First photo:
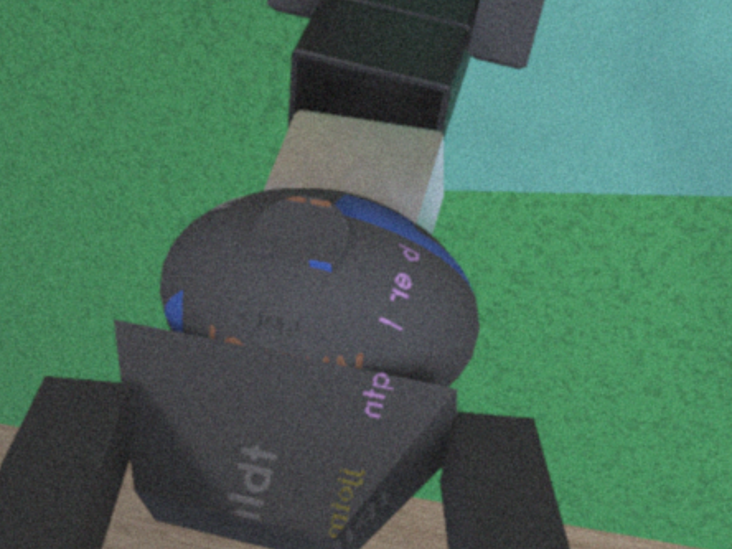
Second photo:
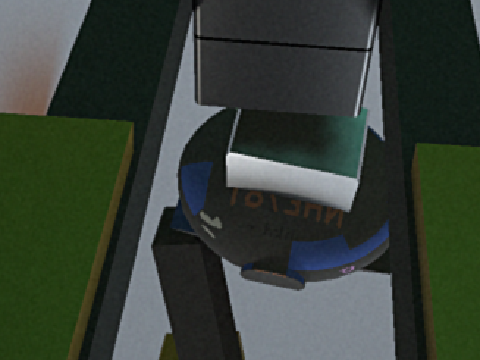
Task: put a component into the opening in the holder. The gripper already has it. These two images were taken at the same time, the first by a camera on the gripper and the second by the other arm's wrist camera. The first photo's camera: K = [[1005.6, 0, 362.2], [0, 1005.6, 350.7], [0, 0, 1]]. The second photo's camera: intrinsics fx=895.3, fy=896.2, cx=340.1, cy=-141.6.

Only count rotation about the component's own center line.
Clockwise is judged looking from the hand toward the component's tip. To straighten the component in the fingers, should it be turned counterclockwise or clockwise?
Clockwise

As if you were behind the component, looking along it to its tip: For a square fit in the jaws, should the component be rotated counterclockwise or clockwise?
Clockwise

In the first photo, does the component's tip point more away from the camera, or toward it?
Away
